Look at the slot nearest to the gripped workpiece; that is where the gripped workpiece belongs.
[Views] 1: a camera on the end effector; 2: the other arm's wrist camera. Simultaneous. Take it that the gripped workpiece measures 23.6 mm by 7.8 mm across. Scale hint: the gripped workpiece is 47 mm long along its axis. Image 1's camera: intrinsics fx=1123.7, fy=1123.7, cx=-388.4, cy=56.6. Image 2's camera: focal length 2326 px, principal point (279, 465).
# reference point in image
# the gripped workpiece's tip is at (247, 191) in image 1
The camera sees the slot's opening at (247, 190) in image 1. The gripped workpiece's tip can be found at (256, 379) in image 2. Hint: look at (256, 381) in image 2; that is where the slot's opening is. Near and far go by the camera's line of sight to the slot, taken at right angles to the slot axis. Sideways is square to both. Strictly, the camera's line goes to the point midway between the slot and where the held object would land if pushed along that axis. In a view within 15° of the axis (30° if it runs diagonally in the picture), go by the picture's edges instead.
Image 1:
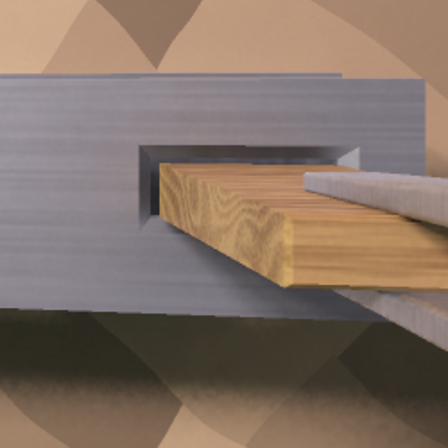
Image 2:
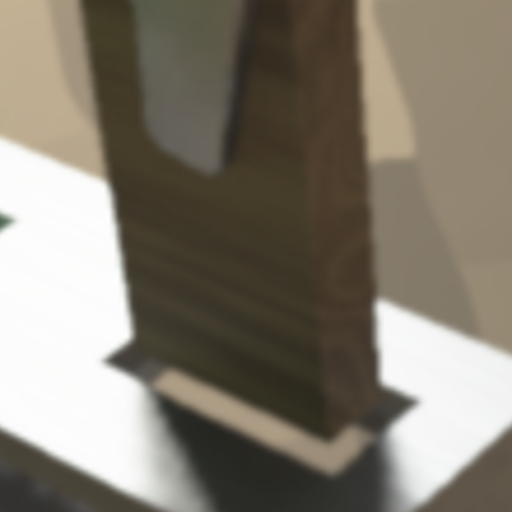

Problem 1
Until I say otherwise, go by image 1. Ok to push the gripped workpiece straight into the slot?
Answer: Yes. It's lined up and straight, so slide it straight in.
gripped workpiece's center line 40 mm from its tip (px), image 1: (381, 242)
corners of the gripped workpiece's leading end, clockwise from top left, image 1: (162, 166), (335, 168), (335, 215), (162, 212)
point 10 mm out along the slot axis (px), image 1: (273, 200)
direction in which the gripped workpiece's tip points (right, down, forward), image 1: [0.20, -0.02, 0.98]
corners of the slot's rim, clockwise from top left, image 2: (125, 359), (188, 311), (393, 404), (330, 456)
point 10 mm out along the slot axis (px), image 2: (247, 292)
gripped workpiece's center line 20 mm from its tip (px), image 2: (236, 197)
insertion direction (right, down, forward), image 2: [0.08, 0.76, 0.65]
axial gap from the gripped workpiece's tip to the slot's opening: 0.000 m
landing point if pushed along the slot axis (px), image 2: (256, 381)
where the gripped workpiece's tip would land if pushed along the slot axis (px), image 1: (247, 190)
